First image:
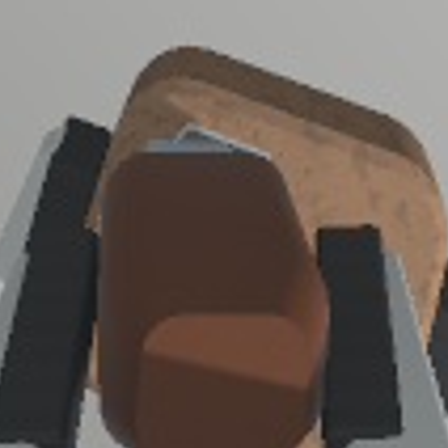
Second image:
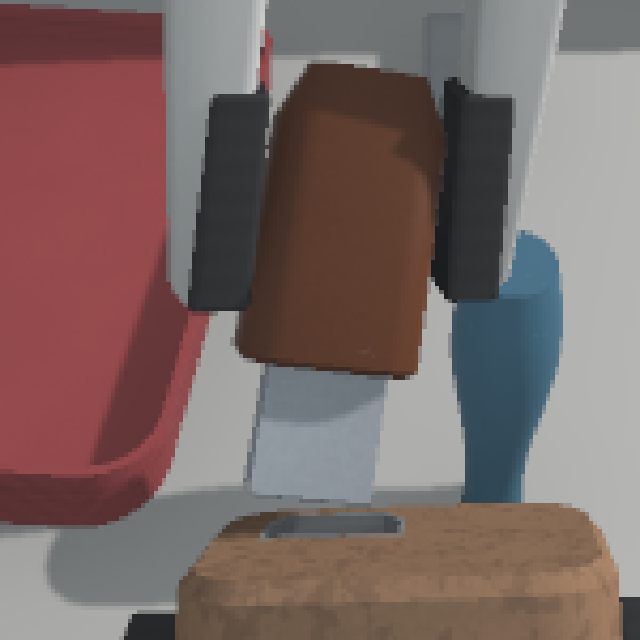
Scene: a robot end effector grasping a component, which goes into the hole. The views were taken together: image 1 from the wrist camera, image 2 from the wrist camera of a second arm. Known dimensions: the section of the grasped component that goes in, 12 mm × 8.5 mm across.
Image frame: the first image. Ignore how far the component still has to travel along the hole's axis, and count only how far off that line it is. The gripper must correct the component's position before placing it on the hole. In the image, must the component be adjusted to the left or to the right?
To the right
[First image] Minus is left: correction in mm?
3 mm
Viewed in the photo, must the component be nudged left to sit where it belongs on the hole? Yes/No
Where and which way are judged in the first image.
No
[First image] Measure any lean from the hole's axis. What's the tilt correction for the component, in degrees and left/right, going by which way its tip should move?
8.6° right
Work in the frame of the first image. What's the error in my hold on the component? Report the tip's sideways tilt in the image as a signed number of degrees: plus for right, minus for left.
-8.6°
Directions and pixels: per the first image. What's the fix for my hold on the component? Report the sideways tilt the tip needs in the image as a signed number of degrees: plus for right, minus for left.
8.6°
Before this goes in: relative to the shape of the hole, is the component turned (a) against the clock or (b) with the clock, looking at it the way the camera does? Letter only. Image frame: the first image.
a
